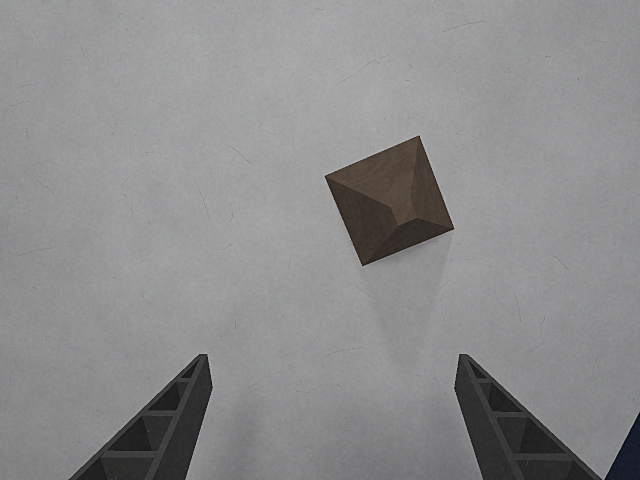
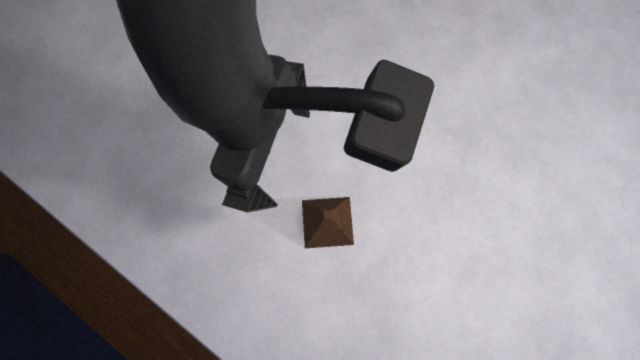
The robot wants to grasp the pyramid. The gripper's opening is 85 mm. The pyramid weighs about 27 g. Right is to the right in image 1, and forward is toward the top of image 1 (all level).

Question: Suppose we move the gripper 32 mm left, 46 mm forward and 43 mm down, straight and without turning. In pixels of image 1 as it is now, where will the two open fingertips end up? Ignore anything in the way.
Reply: [158, 221] and [357, 219]

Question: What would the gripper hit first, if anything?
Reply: Nothing

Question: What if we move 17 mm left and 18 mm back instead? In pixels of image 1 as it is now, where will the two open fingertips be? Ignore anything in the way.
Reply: [166, 416] and [406, 417]

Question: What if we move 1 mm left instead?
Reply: [206, 371] and [452, 371]
